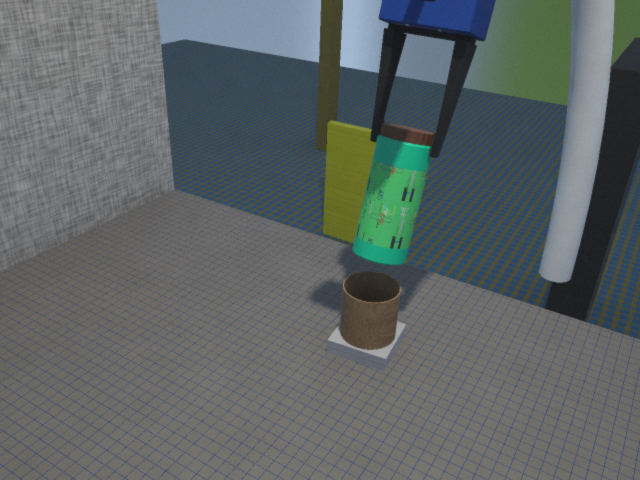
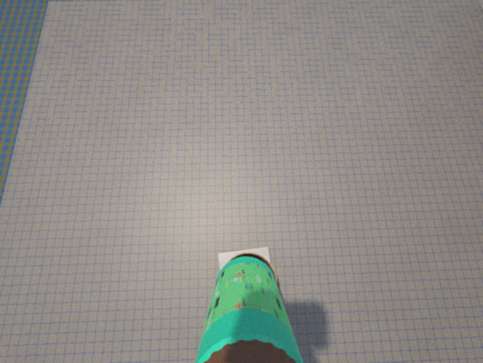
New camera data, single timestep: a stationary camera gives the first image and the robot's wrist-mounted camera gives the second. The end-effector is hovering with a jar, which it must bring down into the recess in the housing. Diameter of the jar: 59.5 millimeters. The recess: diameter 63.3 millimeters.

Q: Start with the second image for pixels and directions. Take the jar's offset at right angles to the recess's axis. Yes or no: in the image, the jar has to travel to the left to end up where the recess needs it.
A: No
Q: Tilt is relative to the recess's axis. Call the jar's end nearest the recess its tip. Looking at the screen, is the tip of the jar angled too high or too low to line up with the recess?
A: Too high
